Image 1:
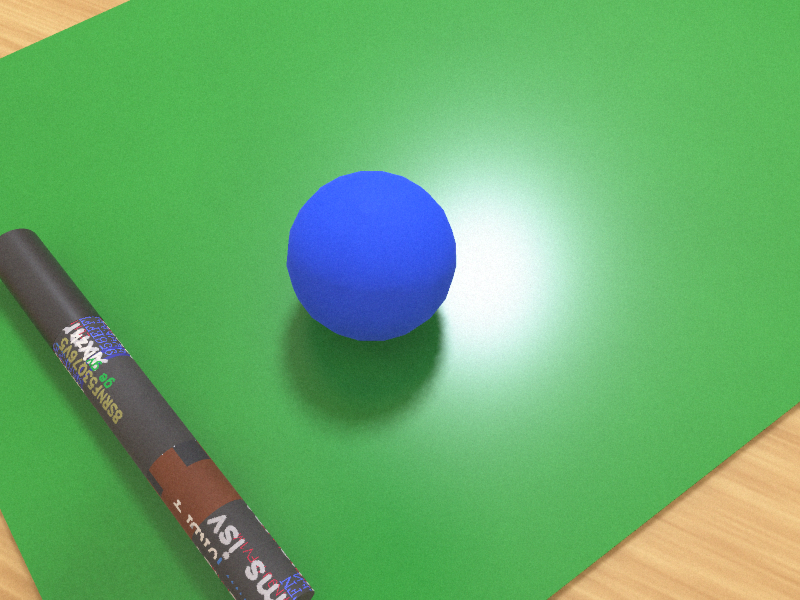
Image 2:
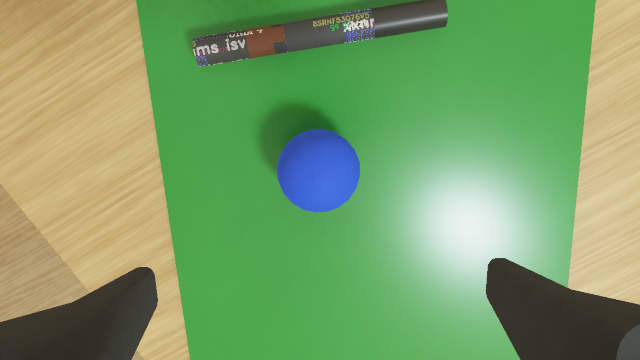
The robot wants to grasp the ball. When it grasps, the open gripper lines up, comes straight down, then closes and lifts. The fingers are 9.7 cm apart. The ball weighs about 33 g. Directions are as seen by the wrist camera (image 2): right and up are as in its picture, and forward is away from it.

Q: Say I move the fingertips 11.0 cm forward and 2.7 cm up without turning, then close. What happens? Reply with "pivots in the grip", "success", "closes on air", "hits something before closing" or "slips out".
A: slips out

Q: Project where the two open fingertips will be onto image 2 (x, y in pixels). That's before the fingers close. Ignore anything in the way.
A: (229, 188) and (411, 183)
